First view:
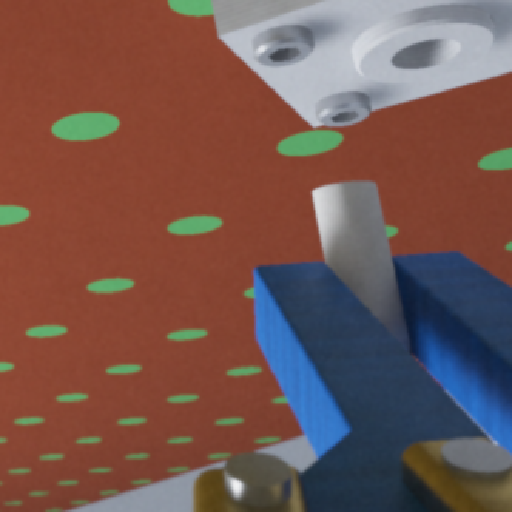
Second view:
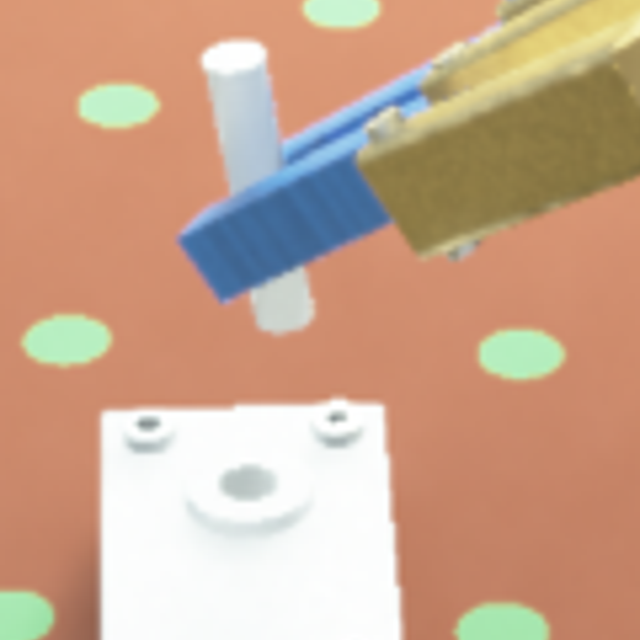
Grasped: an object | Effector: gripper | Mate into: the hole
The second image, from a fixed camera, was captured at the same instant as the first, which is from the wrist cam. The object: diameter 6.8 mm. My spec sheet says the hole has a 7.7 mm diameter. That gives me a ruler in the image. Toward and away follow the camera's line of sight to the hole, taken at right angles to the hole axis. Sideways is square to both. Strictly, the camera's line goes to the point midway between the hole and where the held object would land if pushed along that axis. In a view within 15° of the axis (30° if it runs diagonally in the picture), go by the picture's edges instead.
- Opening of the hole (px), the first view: [425, 54]
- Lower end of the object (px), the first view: [344, 188]
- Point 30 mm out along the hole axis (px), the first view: [500, 305]
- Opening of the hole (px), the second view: [248, 482]
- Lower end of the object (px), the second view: [284, 317]
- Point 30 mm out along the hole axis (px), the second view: [232, 264]
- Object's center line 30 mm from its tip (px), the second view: [239, 83]
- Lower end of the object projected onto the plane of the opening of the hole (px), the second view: [291, 426]
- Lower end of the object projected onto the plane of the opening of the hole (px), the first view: [314, 67]

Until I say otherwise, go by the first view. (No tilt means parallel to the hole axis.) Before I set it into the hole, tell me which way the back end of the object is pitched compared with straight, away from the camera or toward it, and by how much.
Away from the camera by 7°

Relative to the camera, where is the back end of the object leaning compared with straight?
Away from the camera

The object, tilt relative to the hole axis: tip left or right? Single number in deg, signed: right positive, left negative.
2

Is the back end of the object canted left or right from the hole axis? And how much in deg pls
Left, 2 degrees

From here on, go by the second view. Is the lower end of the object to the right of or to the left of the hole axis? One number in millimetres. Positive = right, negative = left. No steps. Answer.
5.6

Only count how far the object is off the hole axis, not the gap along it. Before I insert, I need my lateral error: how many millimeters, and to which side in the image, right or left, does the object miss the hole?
5.6 mm, right

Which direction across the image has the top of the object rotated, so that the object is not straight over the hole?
Left

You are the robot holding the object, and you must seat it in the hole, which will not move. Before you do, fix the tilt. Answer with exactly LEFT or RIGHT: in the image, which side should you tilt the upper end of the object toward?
RIGHT
